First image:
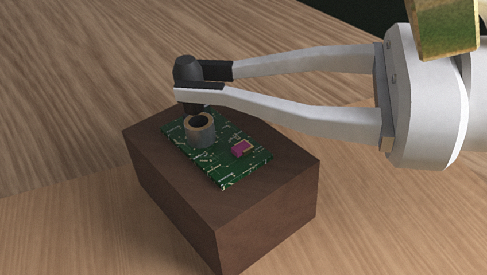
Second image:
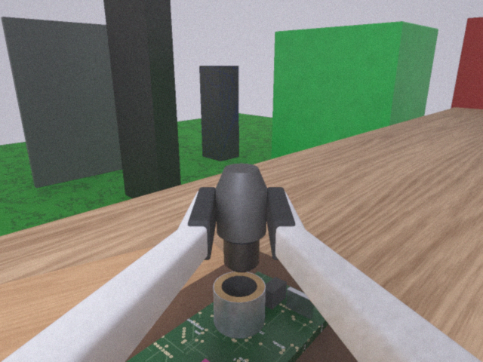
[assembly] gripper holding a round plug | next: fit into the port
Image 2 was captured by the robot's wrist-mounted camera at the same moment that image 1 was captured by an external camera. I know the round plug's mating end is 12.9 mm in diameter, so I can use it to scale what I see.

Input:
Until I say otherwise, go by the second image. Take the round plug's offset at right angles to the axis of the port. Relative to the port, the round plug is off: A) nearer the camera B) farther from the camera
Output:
B
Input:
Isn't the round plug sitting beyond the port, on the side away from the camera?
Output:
Yes
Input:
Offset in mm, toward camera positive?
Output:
-2 mm
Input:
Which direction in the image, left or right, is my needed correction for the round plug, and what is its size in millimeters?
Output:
Left, 1 mm
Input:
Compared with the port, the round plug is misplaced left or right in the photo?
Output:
Right
